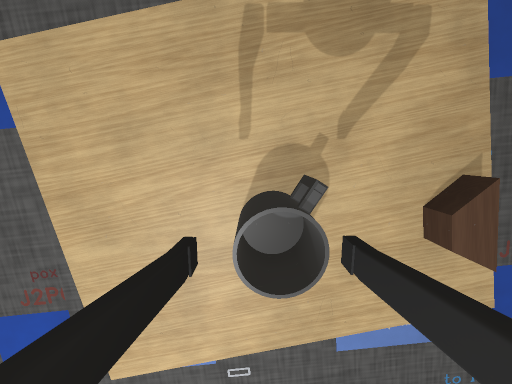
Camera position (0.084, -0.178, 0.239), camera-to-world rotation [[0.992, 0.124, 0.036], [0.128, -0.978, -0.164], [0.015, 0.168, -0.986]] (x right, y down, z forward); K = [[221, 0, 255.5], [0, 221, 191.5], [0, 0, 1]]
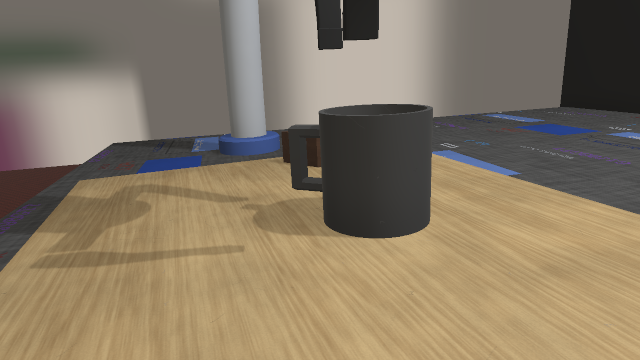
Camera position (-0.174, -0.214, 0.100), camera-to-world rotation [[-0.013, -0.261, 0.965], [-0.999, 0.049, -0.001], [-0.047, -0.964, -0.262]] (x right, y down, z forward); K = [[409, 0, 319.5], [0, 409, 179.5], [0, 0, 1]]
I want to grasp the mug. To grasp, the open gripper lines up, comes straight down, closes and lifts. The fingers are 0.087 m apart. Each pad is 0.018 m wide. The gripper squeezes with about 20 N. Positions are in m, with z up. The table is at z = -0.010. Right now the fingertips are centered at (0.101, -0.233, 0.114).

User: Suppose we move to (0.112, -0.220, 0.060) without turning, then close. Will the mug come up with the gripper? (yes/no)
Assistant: no

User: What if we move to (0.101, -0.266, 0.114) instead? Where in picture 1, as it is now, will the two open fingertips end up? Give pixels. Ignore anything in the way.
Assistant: (192, 299) and (331, 297)

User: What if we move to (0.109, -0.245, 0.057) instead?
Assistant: (221, 235) and (321, 235)

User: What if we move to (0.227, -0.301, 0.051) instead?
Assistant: (340, 303) and (430, 302)
